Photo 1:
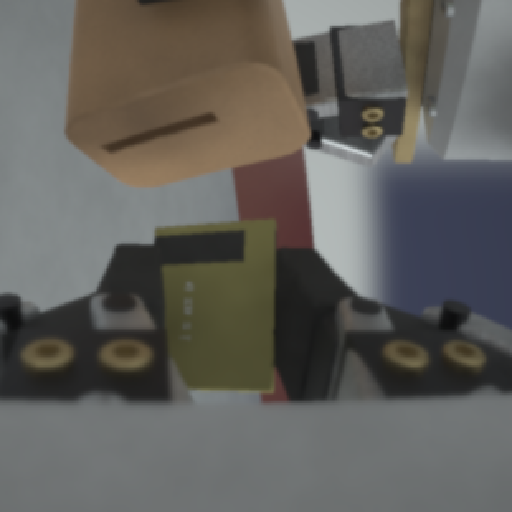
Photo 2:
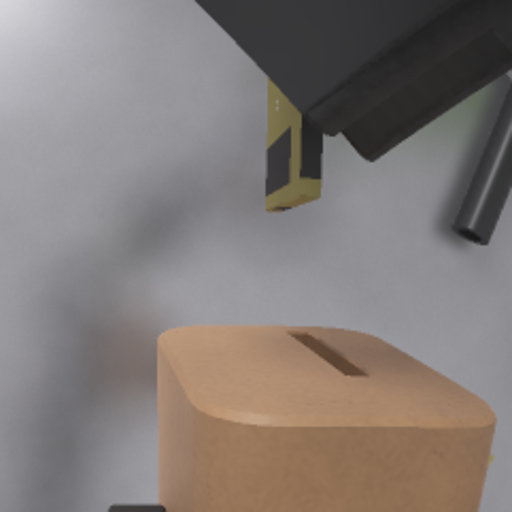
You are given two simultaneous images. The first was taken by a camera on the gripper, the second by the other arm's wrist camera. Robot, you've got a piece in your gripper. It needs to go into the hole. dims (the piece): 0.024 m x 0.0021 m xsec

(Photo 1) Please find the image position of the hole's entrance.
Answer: (157,134)
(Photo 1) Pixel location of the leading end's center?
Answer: (214,224)
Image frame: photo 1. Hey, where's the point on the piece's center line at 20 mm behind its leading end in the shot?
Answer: (210,325)
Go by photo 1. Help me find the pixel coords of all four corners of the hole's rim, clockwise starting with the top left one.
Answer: (100,147), (211,112), (218,121), (108,154)
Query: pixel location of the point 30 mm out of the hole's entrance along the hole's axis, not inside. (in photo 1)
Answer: (160,273)
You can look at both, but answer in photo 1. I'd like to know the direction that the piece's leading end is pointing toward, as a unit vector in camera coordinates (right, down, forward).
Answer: [0.08, -0.97, 0.22]
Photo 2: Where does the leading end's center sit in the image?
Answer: (289,206)
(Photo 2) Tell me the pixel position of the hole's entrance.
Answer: (325,350)
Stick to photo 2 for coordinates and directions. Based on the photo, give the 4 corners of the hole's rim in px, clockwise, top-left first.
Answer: (287,331), (308,331), (373,375), (347,375)
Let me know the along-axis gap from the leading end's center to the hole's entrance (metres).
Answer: 0.019
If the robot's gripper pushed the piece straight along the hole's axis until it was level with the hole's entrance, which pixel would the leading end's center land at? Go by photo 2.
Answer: (281,364)
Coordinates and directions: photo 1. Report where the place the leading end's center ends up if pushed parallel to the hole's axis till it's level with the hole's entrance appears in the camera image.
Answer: (209,143)
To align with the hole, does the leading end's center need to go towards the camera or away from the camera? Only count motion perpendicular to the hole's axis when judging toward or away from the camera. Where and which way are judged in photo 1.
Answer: towards
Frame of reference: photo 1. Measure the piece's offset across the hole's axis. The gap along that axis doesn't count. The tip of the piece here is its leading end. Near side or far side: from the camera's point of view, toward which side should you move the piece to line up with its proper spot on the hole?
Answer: Near side
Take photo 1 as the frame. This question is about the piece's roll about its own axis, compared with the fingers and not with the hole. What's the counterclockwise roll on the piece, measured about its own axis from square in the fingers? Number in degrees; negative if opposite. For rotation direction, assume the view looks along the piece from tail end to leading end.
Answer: 23.1
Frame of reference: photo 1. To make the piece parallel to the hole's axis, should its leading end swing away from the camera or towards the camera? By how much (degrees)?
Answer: 1.2° away
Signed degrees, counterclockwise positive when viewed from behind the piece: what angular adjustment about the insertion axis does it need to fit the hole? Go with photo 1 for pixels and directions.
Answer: +6.9
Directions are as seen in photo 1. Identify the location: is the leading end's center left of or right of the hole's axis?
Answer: right
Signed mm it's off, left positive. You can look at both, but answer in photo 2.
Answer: 5 mm
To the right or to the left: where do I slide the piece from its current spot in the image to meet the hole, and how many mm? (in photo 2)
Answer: To the right, 5 mm
